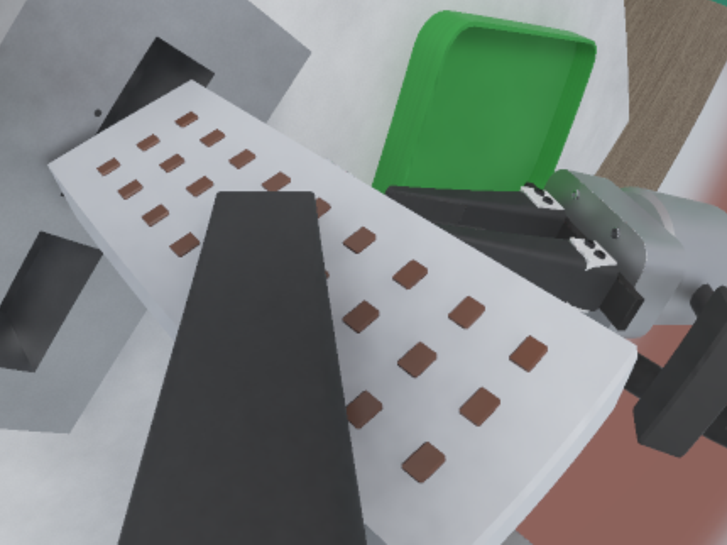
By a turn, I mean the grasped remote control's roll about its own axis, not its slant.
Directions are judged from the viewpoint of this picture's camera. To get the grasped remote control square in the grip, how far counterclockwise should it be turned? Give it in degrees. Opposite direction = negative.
-12
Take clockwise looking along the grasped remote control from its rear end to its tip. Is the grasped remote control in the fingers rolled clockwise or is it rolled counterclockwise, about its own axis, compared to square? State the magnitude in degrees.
counterclockwise, 12 degrees
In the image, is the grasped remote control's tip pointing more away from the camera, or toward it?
away
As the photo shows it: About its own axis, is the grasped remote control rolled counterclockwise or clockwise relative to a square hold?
counterclockwise
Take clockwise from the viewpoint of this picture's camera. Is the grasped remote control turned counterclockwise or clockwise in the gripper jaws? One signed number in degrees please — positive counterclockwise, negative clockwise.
12
